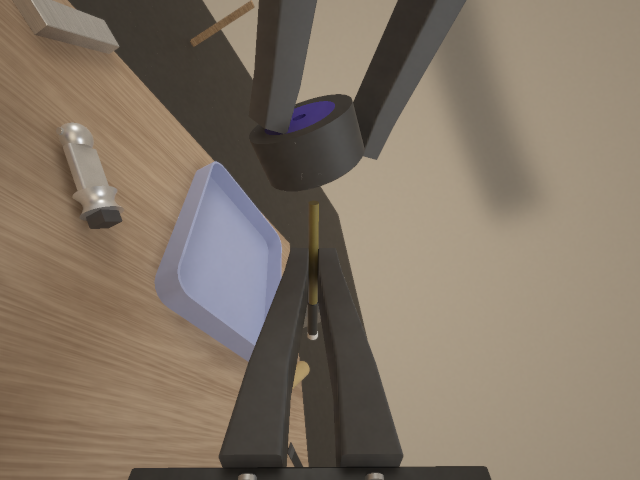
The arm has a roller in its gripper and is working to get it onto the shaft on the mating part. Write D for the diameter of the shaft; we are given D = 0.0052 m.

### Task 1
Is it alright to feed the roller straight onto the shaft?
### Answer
Not yet. Tilt the roller's back end 19 degrees right and 7 degrees to the far side, pivoting on its leading end. Shift the roller 0.9 mm left and 2.3 mm to the far side. Then slide it straight on.
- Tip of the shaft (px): [313, 202]
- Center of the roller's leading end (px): [316, 164]
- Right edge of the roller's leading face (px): [364, 149]
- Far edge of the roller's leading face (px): [314, 145]
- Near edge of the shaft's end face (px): [313, 205]
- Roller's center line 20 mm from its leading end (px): [300, 121]
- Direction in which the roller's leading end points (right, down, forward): [0.31, 0.74, 0.59]
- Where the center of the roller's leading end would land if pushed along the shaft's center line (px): [315, 204]
